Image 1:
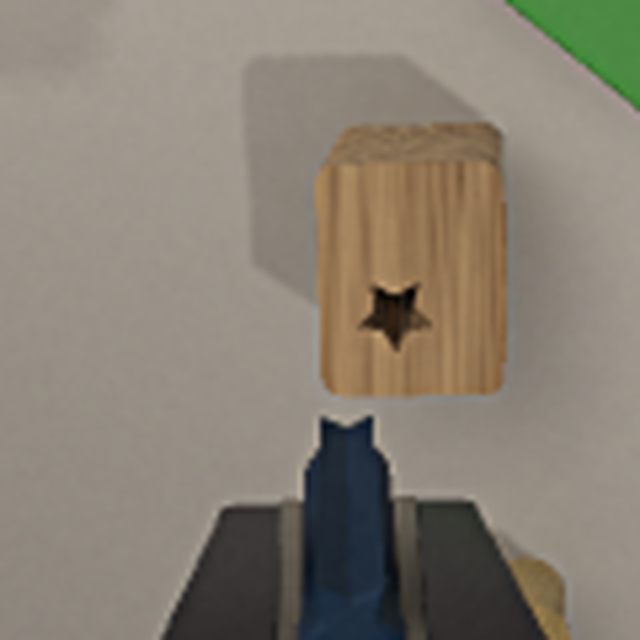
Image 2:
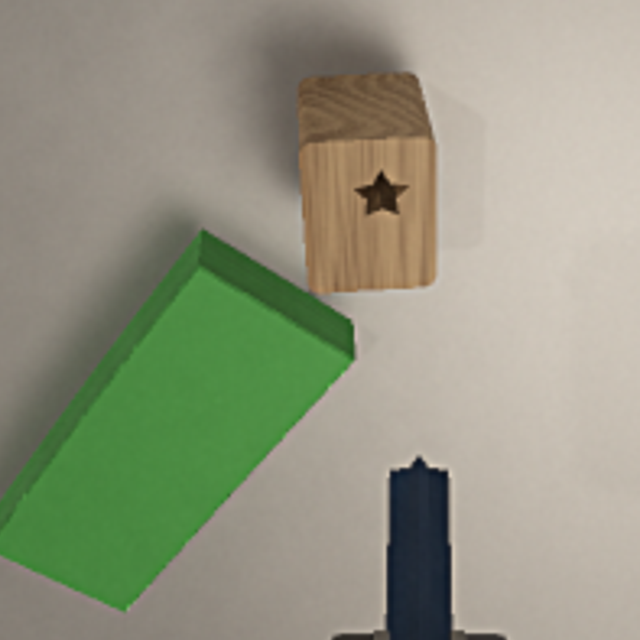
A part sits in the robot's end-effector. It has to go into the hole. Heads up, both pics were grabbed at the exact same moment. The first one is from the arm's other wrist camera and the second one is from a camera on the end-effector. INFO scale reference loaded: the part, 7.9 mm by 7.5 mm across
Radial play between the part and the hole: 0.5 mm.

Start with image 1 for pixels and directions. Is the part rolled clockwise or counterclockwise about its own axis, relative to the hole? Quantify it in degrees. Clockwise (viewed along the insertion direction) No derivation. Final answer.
0°

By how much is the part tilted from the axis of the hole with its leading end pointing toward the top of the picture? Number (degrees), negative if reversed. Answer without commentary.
-4

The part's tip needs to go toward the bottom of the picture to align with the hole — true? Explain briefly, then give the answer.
Leading end at (347, 448), hole at (395, 314)
Gap along the axis ≈ 69.8 mm
Pushed straight in, it lands at (394, 274)
Its miss has a component of 40.1 px toward the top of the picture
Scale that way ≈ 7.38 px/mm
Offset = 40.1 / 7.38 = 5.4 mm
Answer: Yes
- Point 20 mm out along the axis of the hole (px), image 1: (384, 357)
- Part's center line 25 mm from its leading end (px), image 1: (348, 524)
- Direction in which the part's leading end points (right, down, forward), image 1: [0.00, 0.00, 1.00]
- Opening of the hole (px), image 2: (381, 195)
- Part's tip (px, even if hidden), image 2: (419, 474)
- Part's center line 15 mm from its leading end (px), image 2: (419, 559)
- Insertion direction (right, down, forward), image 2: [-0.10, -0.68, 0.72]
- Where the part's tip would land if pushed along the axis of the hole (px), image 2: (381, 221)

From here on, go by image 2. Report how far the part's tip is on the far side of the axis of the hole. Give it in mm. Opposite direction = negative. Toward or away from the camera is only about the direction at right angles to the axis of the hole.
5.4

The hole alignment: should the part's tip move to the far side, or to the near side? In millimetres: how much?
5.4 mm to the near side

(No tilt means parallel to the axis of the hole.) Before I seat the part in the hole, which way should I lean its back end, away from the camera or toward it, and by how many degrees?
Toward the camera, by 3 degrees.
